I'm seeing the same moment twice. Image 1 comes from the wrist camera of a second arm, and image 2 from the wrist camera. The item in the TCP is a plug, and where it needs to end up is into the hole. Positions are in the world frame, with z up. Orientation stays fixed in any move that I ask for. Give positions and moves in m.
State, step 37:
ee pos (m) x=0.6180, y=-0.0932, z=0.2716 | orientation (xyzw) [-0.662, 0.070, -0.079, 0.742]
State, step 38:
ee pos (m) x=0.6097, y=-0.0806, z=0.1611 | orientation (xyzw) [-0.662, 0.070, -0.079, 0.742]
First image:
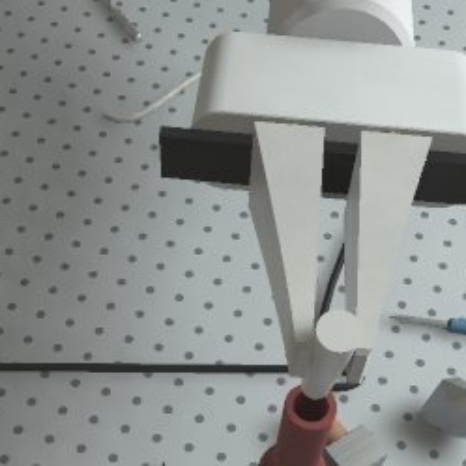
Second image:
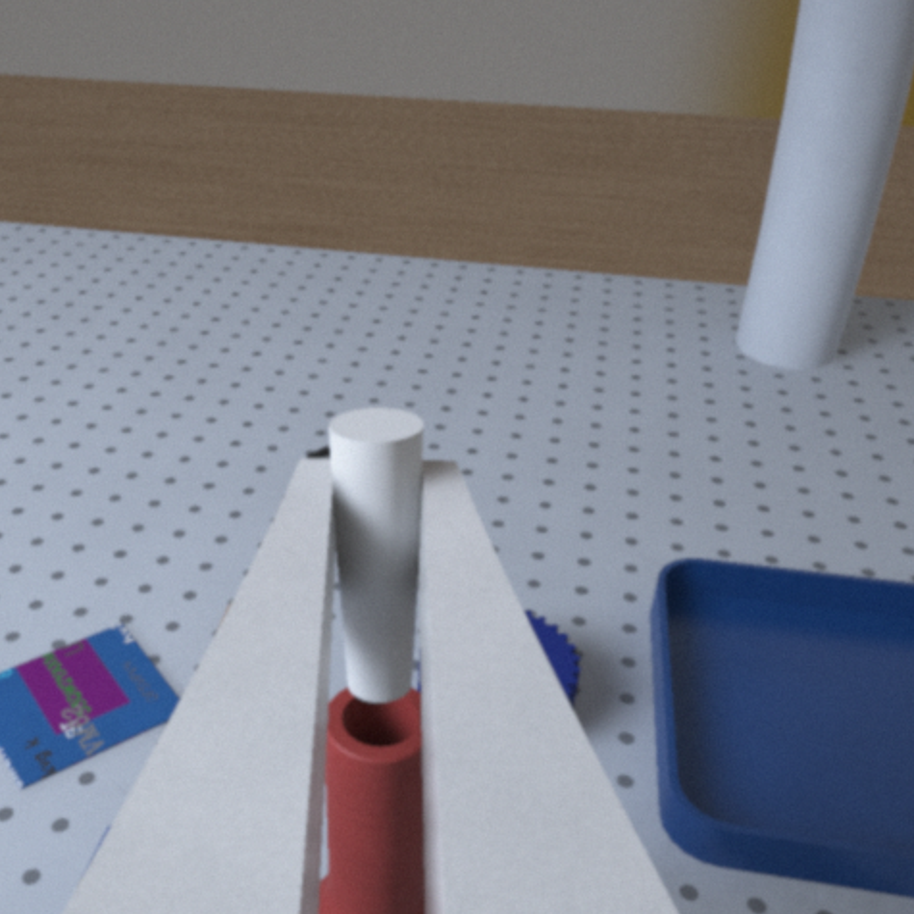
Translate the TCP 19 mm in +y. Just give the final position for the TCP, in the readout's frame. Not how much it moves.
x=0.6097, y=-0.0616, z=0.1611
